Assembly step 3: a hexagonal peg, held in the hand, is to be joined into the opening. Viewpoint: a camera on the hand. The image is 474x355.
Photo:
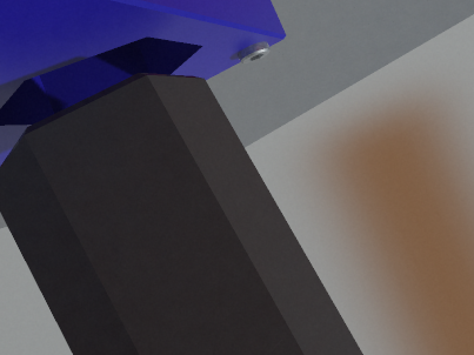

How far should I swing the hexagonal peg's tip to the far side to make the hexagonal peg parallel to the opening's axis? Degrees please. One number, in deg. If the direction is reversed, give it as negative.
-3

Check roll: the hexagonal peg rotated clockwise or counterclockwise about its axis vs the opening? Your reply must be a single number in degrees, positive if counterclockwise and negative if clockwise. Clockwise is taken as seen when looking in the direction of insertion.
0

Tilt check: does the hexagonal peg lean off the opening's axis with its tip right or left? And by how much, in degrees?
left, 6°

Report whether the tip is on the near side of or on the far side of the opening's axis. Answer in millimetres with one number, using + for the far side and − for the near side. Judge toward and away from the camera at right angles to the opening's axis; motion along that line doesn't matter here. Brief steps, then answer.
Tip at [97, 124], opening at [98, 84]
Gap along the axis ≈ 7.4 mm
Pushed straight in, it lands at [80, 81]
Its miss has a component of 8.9 px to the near side
Scale that way ≈ 1.7 px/mm
Offset = 8.9 / 1.7 = 5.2 mm
So: -5.2

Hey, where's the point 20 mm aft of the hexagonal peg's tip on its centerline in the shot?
[158, 236]

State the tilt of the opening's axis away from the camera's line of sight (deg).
75°

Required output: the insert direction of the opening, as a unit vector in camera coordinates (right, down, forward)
[-0.41, -0.90, 0.15]

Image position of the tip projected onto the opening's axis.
[115, 125]
